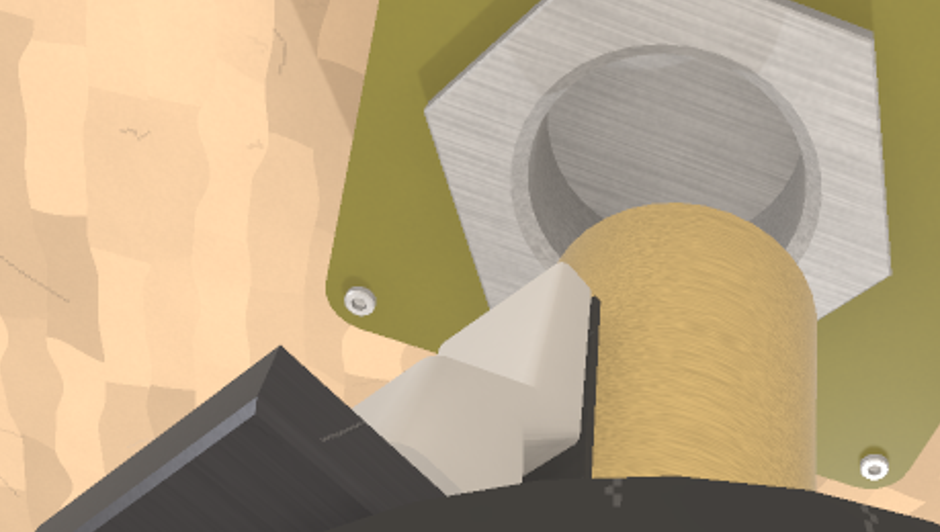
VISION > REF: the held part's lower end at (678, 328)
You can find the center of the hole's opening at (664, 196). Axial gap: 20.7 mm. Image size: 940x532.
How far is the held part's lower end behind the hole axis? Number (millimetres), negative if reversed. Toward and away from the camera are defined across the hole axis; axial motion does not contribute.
6
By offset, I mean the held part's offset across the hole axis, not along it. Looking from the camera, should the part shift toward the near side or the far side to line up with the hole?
Near side
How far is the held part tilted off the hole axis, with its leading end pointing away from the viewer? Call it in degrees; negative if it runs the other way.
2
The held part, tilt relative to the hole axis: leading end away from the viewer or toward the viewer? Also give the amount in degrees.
away, 2°
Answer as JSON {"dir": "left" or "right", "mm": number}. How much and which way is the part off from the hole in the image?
{"dir": "right", "mm": 4}
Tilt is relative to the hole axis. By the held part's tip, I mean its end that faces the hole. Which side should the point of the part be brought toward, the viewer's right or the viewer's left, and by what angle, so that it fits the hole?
The viewer's left, 2°
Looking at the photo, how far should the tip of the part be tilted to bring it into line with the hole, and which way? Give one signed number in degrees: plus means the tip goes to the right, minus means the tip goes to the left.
-2°
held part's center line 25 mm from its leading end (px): (656, 454)
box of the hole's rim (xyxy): [526, 60, 806, 313]
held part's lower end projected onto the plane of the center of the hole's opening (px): (688, 240)
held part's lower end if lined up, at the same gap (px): (651, 282)
